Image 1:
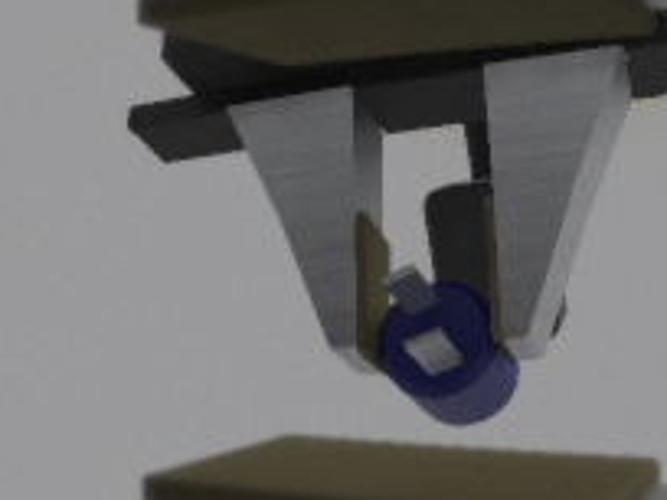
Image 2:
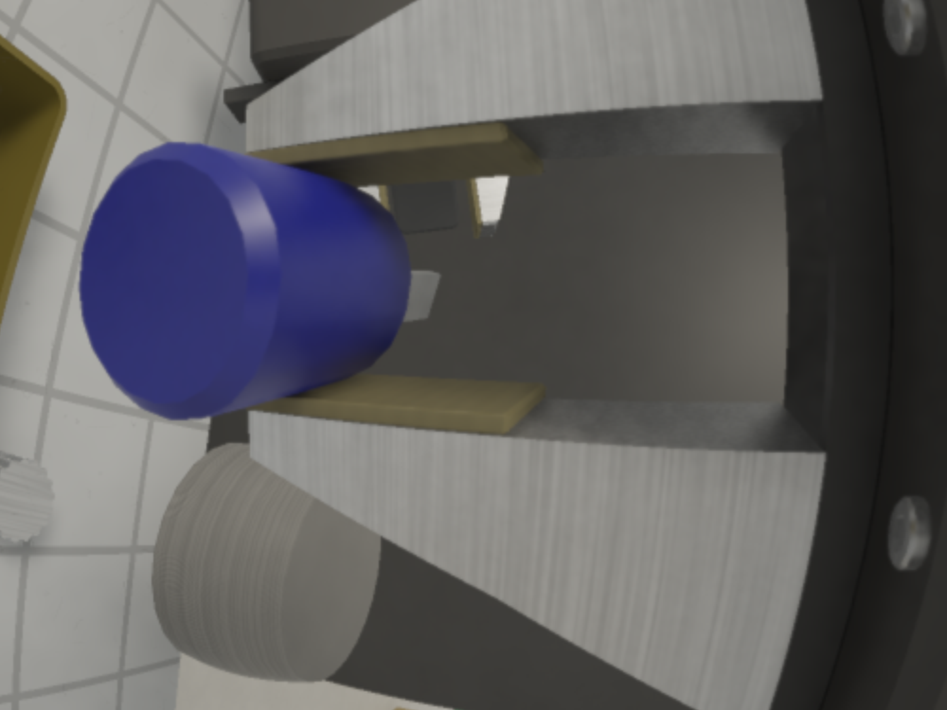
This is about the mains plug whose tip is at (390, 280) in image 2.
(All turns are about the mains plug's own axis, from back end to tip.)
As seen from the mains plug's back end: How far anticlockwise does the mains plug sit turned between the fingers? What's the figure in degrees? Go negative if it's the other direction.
-18.2

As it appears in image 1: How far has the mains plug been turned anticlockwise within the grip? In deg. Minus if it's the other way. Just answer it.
18.2

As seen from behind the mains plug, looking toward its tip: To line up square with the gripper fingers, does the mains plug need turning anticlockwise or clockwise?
anticlockwise

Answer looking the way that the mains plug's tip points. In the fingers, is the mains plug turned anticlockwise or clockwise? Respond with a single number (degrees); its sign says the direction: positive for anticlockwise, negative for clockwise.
-18.2
